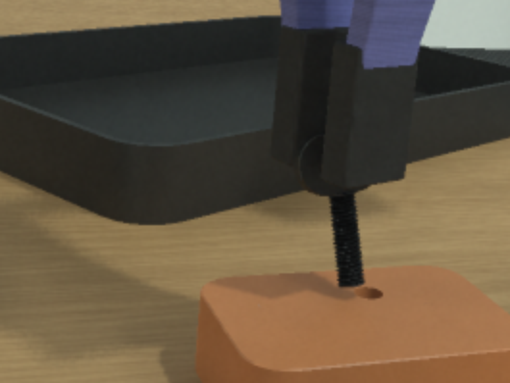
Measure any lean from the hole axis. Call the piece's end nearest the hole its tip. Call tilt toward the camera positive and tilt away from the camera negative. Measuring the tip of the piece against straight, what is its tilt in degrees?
+9°

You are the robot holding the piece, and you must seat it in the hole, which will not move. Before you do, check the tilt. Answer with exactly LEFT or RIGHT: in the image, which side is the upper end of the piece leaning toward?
LEFT

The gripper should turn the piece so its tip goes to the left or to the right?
So the tip goes to the left.

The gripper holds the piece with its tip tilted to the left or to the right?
The tip is tilted to the right.

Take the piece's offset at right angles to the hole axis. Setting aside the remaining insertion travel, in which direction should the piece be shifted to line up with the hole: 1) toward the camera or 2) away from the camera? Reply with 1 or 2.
2

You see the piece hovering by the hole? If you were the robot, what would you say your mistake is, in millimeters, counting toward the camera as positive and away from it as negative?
+3 mm

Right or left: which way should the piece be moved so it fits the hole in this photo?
right

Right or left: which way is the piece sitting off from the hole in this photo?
left
